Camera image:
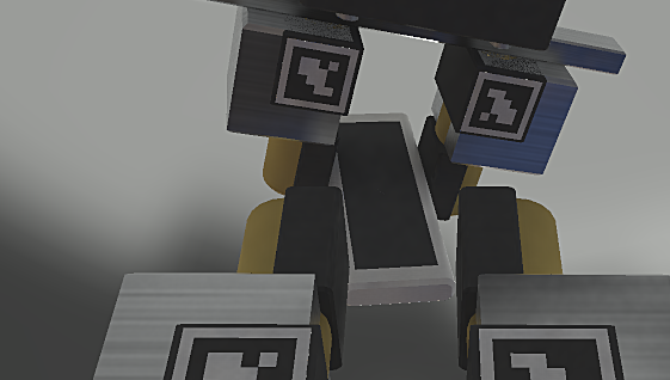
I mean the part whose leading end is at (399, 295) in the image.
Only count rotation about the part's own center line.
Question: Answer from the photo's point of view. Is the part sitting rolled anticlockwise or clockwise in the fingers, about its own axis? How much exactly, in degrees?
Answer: Anticlockwise, 12°

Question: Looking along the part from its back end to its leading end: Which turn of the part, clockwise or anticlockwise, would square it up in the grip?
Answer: Anticlockwise

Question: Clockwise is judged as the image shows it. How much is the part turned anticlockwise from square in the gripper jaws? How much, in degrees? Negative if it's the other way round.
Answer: 12
